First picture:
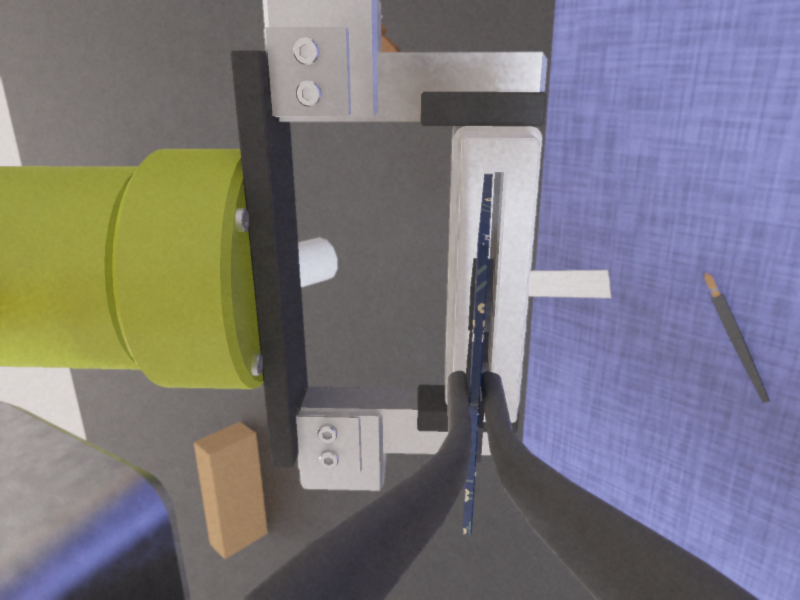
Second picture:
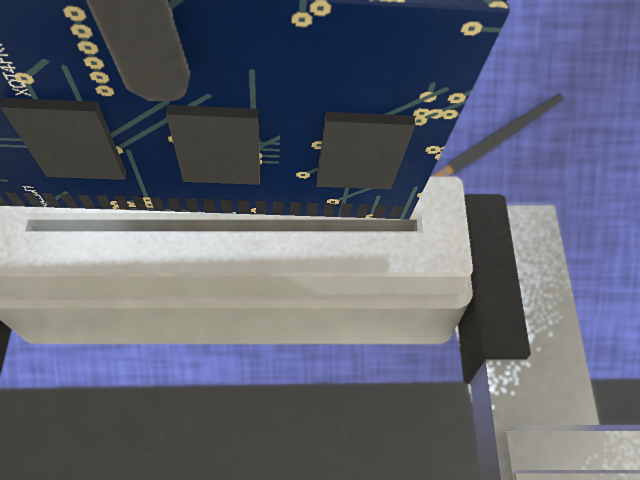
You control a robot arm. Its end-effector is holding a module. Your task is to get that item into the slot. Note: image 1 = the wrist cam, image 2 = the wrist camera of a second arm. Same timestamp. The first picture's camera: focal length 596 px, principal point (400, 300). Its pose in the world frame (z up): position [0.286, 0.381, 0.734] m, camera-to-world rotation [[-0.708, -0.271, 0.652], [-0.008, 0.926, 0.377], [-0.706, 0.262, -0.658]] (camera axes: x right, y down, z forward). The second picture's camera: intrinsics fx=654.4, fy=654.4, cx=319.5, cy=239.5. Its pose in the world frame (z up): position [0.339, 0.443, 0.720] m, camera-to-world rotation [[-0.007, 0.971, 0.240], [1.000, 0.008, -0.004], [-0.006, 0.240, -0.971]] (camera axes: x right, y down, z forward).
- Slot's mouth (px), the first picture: (492, 294)
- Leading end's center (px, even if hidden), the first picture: (481, 301)
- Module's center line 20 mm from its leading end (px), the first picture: (477, 351)
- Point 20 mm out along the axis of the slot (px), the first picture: (500, 332)
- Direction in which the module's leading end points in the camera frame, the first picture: [0.15, -0.44, 0.89]
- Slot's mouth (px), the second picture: (221, 223)
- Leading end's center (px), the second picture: (190, 206)
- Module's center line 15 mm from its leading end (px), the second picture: (174, 142)
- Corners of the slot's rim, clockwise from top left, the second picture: (29, 217), (414, 217), (415, 229), (26, 229)
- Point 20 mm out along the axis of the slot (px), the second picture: (196, 133)
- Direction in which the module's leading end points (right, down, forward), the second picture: [-0.07, 0.38, 0.92]
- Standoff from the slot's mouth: 10 mm
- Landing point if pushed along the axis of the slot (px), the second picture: (203, 243)
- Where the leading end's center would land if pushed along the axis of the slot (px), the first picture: (478, 284)
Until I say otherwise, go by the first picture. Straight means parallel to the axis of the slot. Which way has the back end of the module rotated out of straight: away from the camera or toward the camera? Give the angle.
Away from the camera, 3°
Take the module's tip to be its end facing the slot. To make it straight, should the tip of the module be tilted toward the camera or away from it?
The tip should be tilted 3° away from the camera.
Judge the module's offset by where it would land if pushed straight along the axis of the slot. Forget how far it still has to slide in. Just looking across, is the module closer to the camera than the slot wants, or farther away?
closer
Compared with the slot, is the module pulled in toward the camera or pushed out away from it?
Pulled in
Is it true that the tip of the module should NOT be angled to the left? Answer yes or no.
no
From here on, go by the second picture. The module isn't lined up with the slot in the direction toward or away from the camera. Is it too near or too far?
Too near
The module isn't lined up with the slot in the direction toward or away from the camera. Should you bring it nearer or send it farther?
Farther
